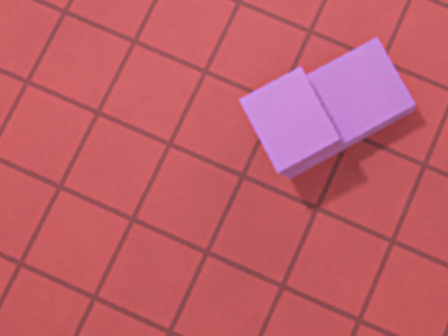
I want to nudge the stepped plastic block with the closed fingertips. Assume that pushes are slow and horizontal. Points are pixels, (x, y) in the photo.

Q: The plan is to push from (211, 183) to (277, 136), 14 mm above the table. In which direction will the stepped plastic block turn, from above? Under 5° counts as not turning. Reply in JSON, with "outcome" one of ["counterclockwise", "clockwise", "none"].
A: {"outcome": "none"}
